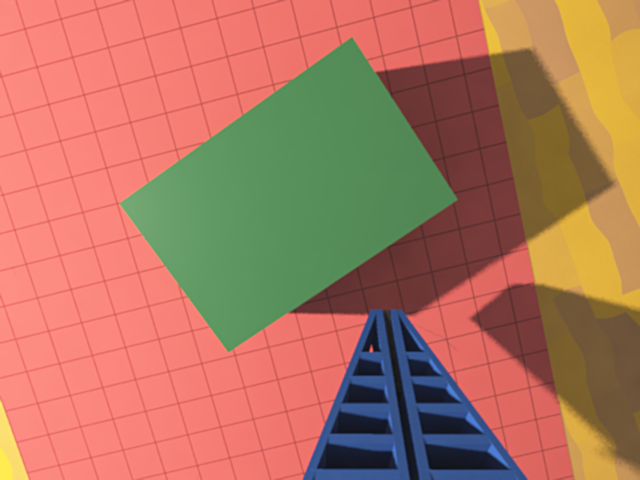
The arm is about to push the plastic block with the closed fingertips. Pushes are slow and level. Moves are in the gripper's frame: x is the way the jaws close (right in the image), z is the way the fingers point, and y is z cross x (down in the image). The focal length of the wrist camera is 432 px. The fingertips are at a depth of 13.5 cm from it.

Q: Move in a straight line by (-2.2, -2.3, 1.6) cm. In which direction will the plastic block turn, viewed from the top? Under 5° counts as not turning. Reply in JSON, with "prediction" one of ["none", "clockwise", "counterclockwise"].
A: {"prediction": "none"}

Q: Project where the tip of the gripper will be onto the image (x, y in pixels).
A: (312, 237)
